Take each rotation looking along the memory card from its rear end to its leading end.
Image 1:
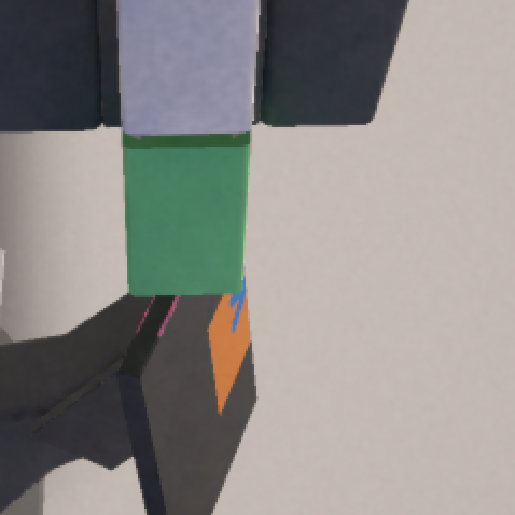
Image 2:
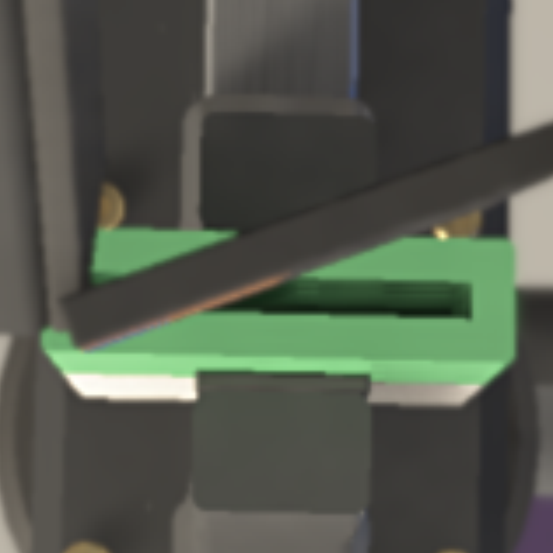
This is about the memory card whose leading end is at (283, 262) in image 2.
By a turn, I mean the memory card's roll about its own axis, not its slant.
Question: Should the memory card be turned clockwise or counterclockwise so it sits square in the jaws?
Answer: Clockwise
